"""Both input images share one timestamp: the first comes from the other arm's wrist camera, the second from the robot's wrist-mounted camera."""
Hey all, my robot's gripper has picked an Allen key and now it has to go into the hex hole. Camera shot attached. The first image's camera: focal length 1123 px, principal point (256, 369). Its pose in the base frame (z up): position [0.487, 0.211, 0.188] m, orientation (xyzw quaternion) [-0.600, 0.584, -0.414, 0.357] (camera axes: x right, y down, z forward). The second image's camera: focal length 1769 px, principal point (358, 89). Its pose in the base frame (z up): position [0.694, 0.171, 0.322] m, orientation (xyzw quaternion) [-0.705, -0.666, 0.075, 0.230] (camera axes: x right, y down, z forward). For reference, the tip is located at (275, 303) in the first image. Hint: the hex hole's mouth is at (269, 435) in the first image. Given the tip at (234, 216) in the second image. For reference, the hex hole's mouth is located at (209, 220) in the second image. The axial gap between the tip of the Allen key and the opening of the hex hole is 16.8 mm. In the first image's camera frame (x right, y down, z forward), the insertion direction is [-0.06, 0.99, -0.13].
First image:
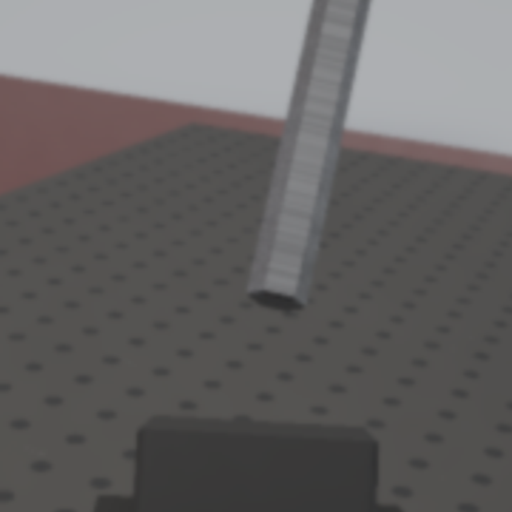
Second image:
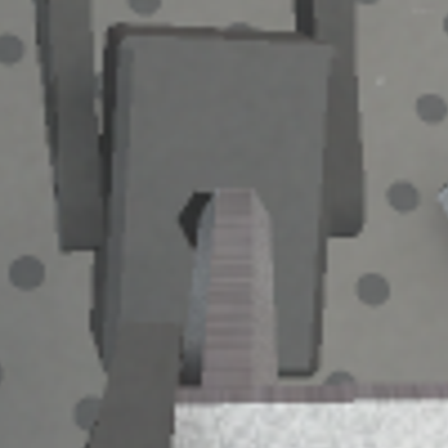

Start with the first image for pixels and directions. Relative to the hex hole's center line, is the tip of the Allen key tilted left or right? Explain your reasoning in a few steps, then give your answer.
Tip at (275, 303)
30 mm back along its center line: (321, 92)
If it were straight, that would be at (287, 81)
The difference has a component of 35.1 px right
At about 7.49 px/mm, that's 35.1 / 7.49 = 4.7 mm
Its tail end leans asin(4.7 / 30) = 9° that way, so its tip points left
Final answer: left
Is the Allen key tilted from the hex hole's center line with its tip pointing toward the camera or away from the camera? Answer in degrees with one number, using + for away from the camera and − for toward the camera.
-5
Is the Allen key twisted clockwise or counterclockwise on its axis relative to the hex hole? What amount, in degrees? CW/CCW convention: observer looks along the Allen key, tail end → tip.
4 degrees counterclockwise
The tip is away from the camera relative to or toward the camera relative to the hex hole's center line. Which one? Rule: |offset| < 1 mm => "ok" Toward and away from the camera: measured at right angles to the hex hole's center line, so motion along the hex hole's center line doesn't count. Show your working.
The first image: tip at (275, 303), hex hole at (269, 435)
The second image: tip at (234, 216), hex hole at (209, 220)
Let g be the gap along the axis, d the offset away from the first image's camera, and s the offset to the right in the first image
s ≈ -0.2 mm
In the first image it looks 17.0 mm out along the axis: 1.0 g - 0.07 d = 17.0
In the second image it looks 1.4 mm out along the axis: 0.23 g + 0.73 d - 0.65 s = 1.4
Solving: g = 16.8 mm, d = -3.5 mm
Final answer: toward
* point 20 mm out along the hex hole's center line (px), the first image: (277, 284)
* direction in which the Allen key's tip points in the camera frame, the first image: [-0.21, 0.96, -0.20]
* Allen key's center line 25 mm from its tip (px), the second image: (232, 278)
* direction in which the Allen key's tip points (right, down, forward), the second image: [-0.06, -0.17, 0.98]
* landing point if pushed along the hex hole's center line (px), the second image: (213, 192)
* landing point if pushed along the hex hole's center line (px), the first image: (268, 433)
